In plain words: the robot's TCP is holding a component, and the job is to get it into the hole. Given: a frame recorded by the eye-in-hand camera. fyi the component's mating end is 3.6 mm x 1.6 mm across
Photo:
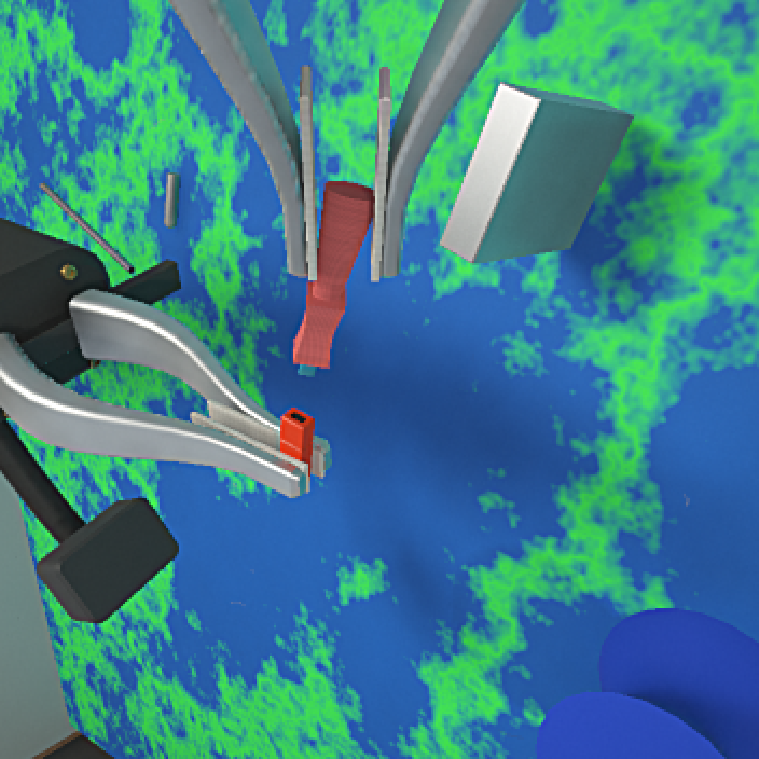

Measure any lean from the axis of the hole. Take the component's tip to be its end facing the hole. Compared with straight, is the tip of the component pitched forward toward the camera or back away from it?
The tip is pitched back away from the camera.

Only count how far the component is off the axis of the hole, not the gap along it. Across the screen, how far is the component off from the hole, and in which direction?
1.3 mm to the right

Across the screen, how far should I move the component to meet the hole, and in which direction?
1.3 mm to the left

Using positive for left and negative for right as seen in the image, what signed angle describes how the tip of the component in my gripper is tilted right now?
7°

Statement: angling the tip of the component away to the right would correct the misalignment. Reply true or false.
true

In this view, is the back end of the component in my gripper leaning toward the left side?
No
